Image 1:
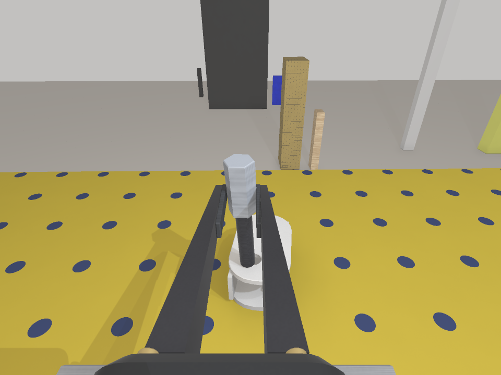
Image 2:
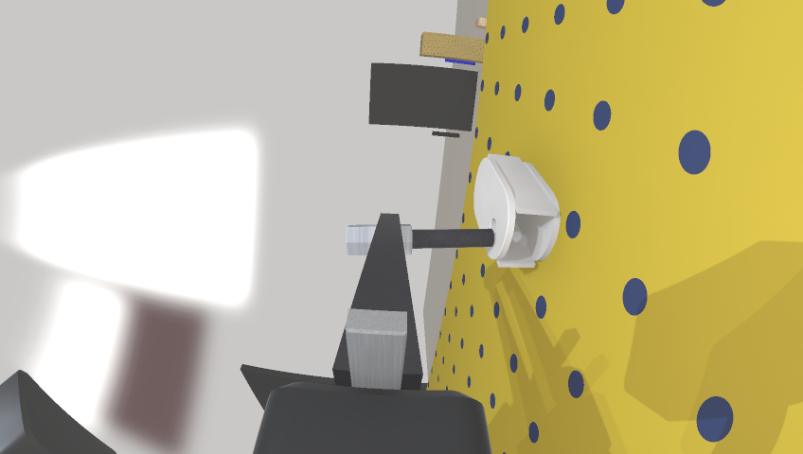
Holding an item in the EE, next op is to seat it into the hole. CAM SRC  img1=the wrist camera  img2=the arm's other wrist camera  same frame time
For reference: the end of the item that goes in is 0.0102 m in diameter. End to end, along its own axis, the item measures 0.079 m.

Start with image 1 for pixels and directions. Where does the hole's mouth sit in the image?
(253,258)
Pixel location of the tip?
(247,261)
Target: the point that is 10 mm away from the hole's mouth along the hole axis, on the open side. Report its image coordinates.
(253,247)
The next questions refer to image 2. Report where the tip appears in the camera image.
(491,237)
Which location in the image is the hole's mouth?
(492,228)
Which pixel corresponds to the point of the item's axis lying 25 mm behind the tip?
(447,238)
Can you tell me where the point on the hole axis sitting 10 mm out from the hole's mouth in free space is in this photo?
(475,227)
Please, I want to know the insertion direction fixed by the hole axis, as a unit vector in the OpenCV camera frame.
[1.00, 0.05, 0.03]
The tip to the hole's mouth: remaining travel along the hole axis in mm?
1.1 mm
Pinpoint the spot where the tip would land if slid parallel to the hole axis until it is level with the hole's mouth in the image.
(493,237)
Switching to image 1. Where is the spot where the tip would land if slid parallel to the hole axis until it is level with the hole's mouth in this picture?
(247,262)
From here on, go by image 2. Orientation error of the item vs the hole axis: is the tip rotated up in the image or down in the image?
up
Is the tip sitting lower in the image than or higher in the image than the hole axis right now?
lower
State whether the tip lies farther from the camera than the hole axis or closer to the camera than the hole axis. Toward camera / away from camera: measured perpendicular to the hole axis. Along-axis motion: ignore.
closer
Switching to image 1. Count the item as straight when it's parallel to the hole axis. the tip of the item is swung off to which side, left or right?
right
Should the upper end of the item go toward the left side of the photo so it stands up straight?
No
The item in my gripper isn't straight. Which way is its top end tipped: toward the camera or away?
Toward the camera.
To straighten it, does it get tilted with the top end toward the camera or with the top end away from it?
Top away
